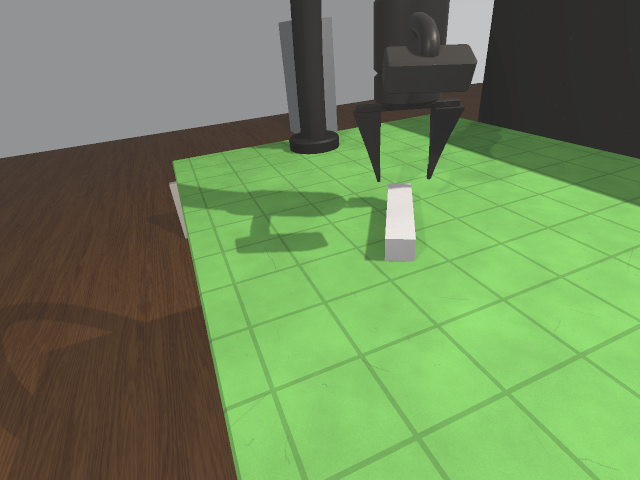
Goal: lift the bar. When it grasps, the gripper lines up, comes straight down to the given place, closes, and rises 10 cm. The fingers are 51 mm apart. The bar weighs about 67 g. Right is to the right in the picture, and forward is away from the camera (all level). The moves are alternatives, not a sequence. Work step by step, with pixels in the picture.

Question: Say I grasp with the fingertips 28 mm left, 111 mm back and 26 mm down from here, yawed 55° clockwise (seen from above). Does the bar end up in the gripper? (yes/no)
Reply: Open fingertips: (377, 243) and (417, 267)
Their height above the table: 6 mm
Way in: clear.
The fingers overlap it by 17 mm from their tips.
They meet a corner or a slope.
That's too steep for friction to hold.
Answer: no

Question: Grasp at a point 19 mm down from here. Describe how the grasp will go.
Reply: Open fingertips: (380, 197) and (425, 194)
Their height above the table: 13 mm
Way in: clear.
The fingers overlap it by 10 mm from their tips.
Width at the pads: 26 mm
Once gripped, the pads press on it about 10° from head-on.
Weight: about 67 g
Center of mass: (399, 217), 49 mm horizontally from the middle of where it's gripped
The pads can hold that.
Answer: It's held firmly, and lifts cleanly.

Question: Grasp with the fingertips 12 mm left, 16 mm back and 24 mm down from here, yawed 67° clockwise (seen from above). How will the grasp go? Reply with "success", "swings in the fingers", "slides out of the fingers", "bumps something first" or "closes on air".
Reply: Open fingertips: (383, 198) and (407, 215)
Their height above the table: 8 mm
Way in: a finger hits the bar at (410, 203).
Answer: bumps something first

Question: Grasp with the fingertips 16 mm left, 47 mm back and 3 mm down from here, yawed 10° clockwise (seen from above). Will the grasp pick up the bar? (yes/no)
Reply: Open fingertips: (371, 200) and (423, 201)
Their height above the table: 29 mm
Way in: clear.
Between the pads: nothing. They close 6 mm short of it.
Answer: no

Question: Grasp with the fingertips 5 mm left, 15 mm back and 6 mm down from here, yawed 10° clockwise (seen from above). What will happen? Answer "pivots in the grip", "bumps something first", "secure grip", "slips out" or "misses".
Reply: Open fingertips: (378, 190) and (426, 190)
Their height above the table: 26 mm
Way in: clear.
Between the pads: nothing. They close 4 mm short of it.
Answer: misses

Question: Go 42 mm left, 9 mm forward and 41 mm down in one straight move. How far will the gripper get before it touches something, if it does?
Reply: Path of the gripper's tip: (403, 180) to (365, 212)
Height above the table: 32 mm to -9 mm
After 22 mm, a finger hits the bar at (411, 185).
Answer: About 22 mm
